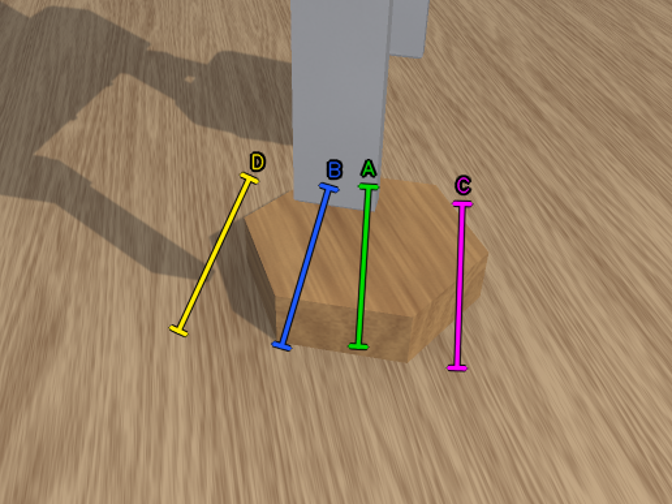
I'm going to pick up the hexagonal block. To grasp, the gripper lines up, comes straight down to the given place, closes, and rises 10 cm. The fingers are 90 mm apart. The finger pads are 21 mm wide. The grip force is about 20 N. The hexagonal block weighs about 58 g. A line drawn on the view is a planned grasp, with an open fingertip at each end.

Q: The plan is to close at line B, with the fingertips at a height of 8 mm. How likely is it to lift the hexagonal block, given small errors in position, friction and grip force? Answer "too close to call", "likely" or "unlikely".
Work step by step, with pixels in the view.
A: Open fingertips: (281, 346) and (328, 187)
Way in: clear.
The fingers overlap it by 13 mm from their tips.
Width at the pads: 74 mm
Once gripped, the pads press on it head-on.
Weight: about 58 g
Center of mass: (362, 257), 20 mm horizontally from the middle of where it's gripped
The pads can hold that.
Answer: likely
